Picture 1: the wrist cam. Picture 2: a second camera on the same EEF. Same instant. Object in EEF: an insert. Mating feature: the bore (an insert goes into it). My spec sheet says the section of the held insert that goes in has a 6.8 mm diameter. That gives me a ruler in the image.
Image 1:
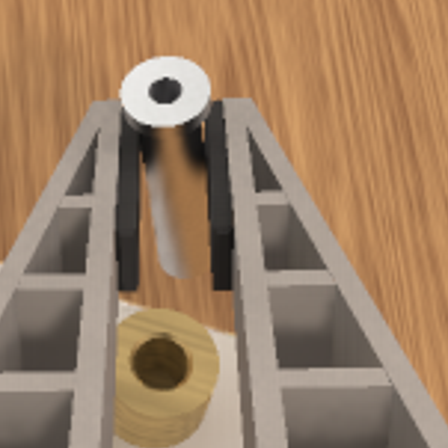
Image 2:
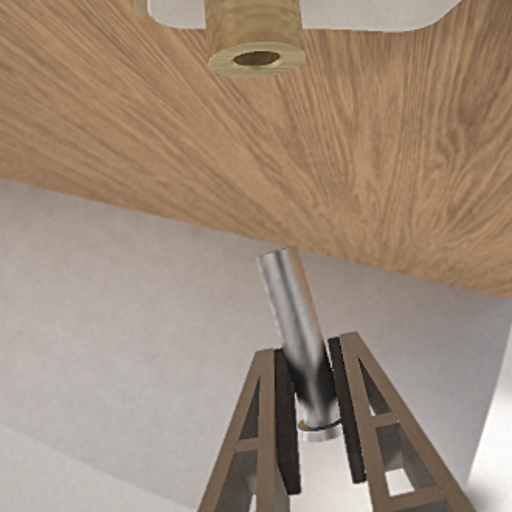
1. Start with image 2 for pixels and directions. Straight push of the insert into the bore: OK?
No. Swing the insert's tail end 11° left and 3° toward the camera, pivoting on its leading end. Then push it straight in.
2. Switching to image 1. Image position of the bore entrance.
(161, 361)
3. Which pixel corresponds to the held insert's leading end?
(186, 254)
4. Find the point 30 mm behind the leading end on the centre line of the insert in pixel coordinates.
(166, 98)
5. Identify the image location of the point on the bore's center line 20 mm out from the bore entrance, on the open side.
(178, 297)
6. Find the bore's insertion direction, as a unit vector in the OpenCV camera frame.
[-0.10, 0.54, 0.84]
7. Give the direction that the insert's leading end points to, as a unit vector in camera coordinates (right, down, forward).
[0.09, 0.59, 0.80]
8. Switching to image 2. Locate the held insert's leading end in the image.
(276, 250)
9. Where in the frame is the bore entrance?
(257, 61)
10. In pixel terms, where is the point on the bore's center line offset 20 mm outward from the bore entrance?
(267, 177)
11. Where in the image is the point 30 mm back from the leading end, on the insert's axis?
(325, 423)
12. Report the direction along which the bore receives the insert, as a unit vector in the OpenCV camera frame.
[-0.08, -1.00, 0.05]
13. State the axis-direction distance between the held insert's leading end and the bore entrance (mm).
32 mm
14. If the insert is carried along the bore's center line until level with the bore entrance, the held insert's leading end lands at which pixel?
(259, 60)
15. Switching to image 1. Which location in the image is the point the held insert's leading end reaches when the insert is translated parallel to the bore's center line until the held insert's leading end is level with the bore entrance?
(158, 362)
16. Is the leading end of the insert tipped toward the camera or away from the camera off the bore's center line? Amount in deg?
toward, 1°
